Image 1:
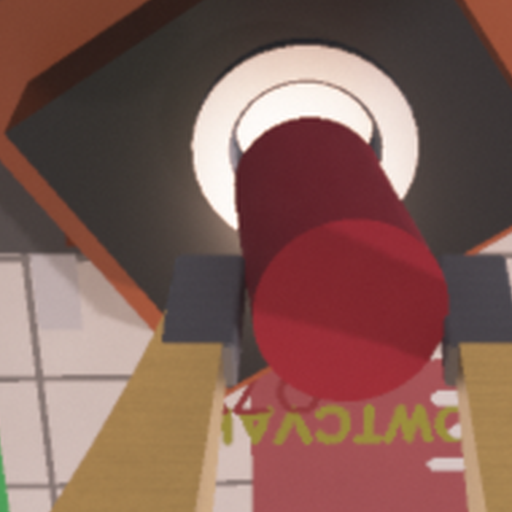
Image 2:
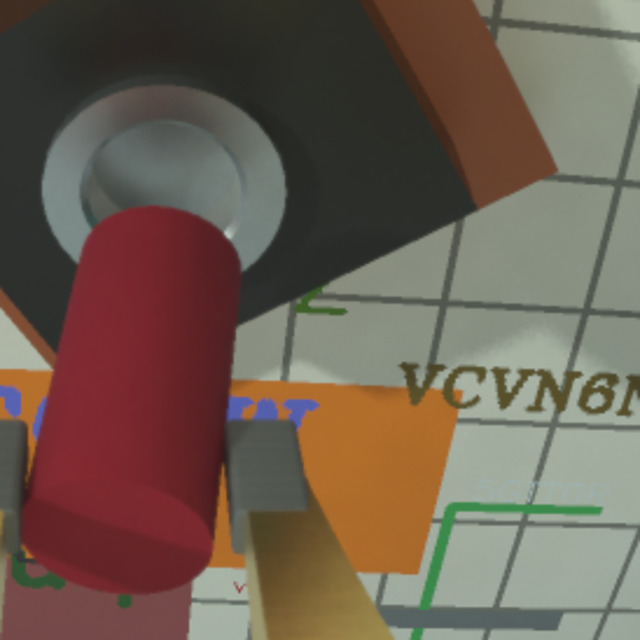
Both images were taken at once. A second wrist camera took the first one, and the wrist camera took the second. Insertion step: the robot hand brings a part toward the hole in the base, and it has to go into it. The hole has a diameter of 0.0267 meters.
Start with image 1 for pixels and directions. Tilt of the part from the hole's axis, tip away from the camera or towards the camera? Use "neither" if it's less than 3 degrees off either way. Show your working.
If it were straight, the part would be seen about 27° from end-on
It's seen about 19° from end-on
Its back end leans 27 - 19 = 8° towards the camera, so its tip points away from the camera
So: Away

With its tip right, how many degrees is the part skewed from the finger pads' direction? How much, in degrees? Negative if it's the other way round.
-8

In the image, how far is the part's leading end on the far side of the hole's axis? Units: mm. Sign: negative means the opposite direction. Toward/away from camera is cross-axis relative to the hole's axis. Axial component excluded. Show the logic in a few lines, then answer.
Image 1: tip at (308, 189), hole at (305, 152)
Image 2: tip at (160, 268), hole at (163, 195)
Let g be the gap along the axis, d the offset away from image 1's camera, and s the offset to the right in image 1
s ≈ 0.1 mm
In image 1 it looks 6.4 mm out along the axis: 0.43 g + 0.9 d = 6.4
In image 2 it looks 11.8 mm out along the axis: 0.5 g - 0.86 d + 0.05 s = 11.8
Solving: g = 19.7 mm, d = -2.3 mm
So: -2.3

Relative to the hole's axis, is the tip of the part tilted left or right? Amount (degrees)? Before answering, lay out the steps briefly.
Tip at (308, 189)
50 mm back along its center line: (347, 302)
If it were straight, that would be at (317, 354)
The difference has a component of 33.1 px right
At about 7.35 px/mm, that's 33.1 / 7.35 = 4.5 mm
Its back end leans asin(4.5 / 50) = 5° that way, so its tip points left
So: 5 degrees left

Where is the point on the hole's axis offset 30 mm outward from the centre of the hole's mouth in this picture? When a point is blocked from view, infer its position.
(310, 229)

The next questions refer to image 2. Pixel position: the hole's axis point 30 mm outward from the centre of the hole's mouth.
(159, 293)

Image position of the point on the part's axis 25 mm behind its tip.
(141, 382)

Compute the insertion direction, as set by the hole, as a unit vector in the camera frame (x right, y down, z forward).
[0.05, -0.63, 0.78]

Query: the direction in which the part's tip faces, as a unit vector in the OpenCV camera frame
[0.13, -0.74, 0.66]

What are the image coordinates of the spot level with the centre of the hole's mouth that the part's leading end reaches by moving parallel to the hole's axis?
(163, 206)

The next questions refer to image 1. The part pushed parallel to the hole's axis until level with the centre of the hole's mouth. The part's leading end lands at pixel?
(305, 141)
